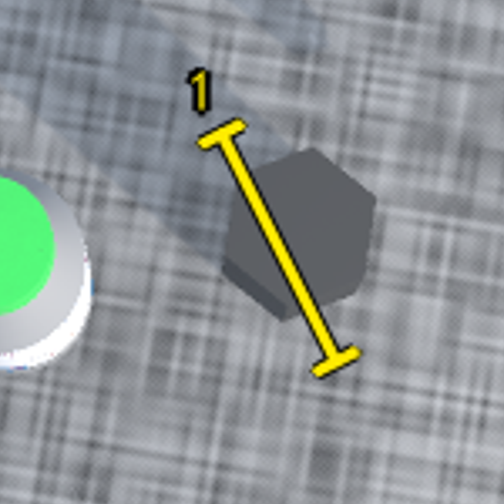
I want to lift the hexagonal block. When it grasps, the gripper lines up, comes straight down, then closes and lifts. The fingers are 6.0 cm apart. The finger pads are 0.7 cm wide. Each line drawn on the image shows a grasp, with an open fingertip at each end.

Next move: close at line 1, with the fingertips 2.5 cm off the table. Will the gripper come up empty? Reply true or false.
false
